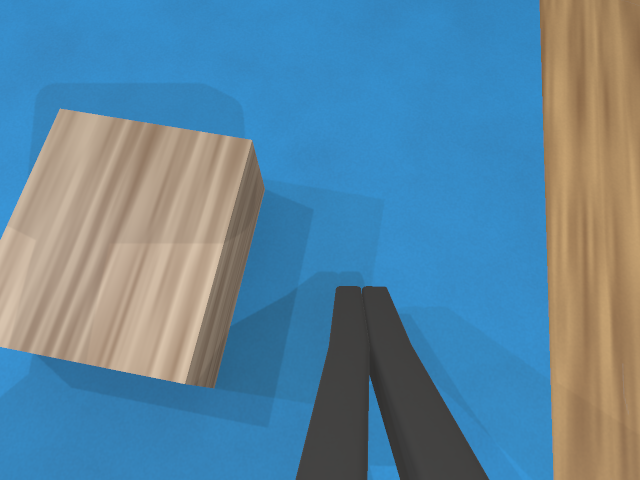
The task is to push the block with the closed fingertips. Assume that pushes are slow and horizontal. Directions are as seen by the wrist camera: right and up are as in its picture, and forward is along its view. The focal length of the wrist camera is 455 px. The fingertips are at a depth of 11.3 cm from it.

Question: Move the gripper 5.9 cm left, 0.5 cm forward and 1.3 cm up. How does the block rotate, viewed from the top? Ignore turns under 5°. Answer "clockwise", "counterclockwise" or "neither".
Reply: neither

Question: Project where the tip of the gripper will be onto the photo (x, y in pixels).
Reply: (129, 248)

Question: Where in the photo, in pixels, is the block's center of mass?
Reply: (138, 250)

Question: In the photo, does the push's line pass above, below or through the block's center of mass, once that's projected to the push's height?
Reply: Through it

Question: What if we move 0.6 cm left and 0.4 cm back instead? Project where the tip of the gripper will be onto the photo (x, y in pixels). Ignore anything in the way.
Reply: (337, 305)
